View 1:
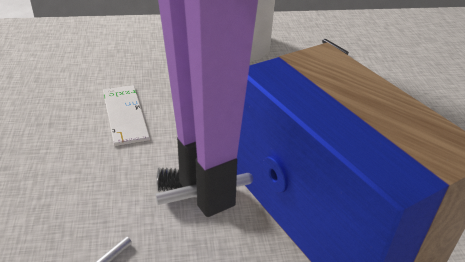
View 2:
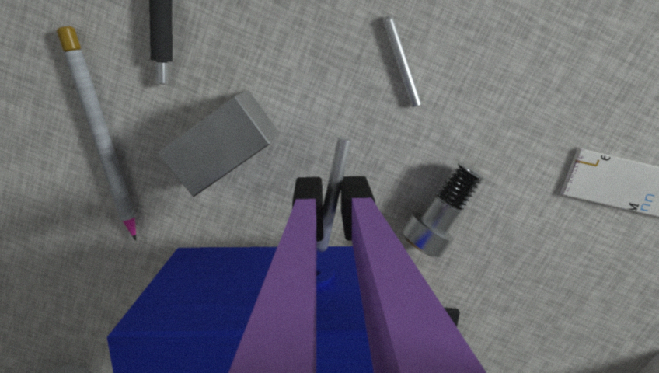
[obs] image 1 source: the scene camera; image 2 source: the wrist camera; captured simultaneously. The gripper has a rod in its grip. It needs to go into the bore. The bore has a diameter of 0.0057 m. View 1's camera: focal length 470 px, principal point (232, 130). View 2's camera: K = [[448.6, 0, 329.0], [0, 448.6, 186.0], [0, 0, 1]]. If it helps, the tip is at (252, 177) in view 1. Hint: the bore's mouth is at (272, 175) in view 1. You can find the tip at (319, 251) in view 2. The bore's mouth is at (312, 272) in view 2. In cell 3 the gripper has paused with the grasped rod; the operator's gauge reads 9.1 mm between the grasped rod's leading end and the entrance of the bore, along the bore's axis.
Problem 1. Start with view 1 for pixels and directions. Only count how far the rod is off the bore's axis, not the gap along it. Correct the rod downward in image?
Yes
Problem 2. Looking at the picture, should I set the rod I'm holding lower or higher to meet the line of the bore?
lower
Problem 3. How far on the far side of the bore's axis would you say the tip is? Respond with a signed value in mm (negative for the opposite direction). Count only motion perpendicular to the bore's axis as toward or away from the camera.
1.7
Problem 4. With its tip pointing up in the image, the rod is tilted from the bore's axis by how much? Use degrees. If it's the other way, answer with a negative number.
-9
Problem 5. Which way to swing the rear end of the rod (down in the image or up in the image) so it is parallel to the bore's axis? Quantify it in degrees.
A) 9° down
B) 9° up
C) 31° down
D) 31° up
A
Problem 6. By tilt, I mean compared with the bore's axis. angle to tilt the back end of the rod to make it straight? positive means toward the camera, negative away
+9°
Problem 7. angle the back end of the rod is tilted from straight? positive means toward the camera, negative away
-9°
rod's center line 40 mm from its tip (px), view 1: (166, 197)
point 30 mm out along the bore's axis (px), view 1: (216, 199)
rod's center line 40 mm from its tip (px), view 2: (342, 150)
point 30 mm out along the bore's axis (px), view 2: (310, 199)
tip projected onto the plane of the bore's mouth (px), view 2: (320, 272)
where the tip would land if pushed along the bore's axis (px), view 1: (269, 170)
